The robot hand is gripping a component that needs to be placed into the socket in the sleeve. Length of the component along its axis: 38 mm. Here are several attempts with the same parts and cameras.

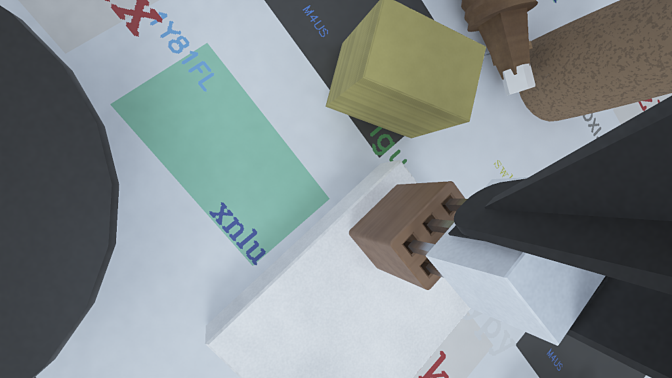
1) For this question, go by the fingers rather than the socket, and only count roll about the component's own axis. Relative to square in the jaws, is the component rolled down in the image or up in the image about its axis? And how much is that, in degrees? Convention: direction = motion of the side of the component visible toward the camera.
3 degrees down
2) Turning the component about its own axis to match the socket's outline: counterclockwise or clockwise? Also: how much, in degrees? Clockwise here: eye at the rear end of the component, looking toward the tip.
2 degrees clockwise
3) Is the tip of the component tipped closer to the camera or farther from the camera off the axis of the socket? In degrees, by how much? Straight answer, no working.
0 degrees
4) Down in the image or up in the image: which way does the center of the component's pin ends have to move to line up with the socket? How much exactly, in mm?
0 mm

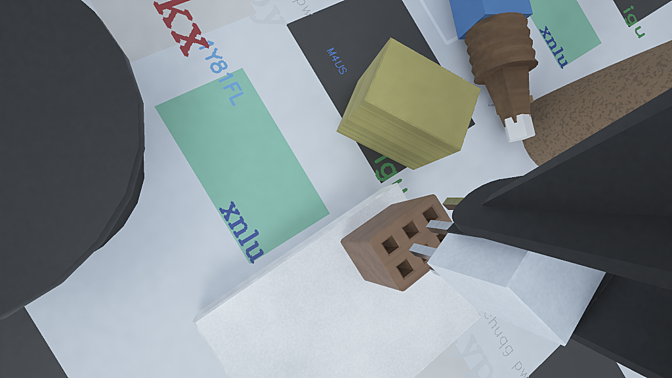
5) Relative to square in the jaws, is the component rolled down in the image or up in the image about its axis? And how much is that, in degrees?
9 degrees down
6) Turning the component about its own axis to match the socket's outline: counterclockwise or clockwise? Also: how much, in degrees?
18 degrees clockwise
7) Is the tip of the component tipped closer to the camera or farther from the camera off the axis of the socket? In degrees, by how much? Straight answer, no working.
4 degrees closer
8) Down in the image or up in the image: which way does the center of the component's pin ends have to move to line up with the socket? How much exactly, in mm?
1 mm down

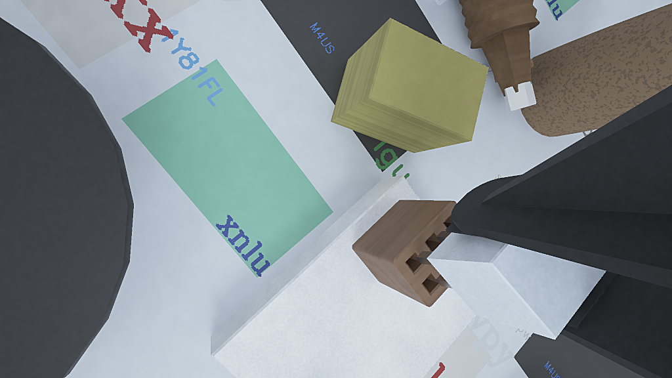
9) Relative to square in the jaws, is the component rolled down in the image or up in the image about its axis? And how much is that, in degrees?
0 degrees
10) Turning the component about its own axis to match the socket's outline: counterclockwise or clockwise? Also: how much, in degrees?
0 degrees
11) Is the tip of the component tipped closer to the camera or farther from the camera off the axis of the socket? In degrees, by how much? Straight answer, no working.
8 degrees farther
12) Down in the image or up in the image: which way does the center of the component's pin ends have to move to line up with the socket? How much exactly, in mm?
2 mm down

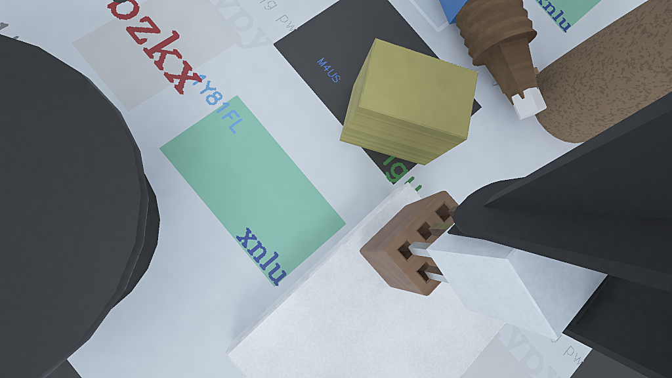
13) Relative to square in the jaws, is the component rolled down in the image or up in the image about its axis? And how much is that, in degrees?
5 degrees up
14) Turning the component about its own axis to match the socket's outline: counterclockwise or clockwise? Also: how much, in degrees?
4 degrees counterclockwise
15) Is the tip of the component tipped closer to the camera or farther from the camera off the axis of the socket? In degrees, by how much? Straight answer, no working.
9 degrees closer
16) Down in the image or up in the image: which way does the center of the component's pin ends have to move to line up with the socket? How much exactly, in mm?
0 mm

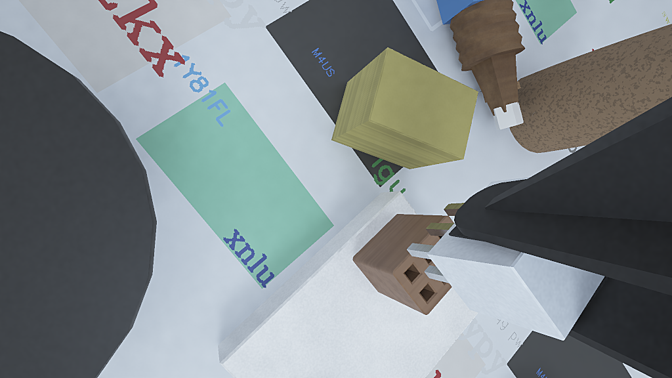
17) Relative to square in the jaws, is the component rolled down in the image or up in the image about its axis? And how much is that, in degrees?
0 degrees
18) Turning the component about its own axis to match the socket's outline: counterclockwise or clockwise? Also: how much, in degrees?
0 degrees
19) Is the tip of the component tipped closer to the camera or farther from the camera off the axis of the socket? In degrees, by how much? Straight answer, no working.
1 degree closer
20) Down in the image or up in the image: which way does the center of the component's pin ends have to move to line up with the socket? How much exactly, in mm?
7 mm down
